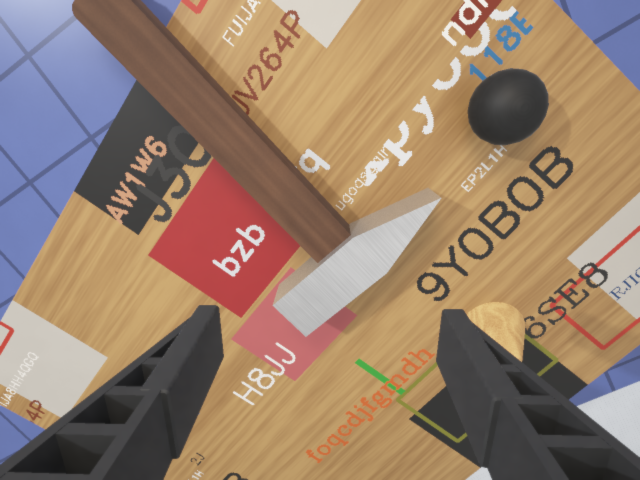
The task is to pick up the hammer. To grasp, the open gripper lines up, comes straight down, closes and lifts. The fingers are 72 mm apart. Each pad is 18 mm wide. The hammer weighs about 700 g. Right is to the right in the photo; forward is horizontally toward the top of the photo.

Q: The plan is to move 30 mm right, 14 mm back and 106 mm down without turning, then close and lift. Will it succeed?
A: No.

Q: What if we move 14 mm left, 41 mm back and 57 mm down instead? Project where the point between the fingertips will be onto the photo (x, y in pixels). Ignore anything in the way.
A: (302, 339)

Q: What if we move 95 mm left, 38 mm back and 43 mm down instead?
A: (132, 349)
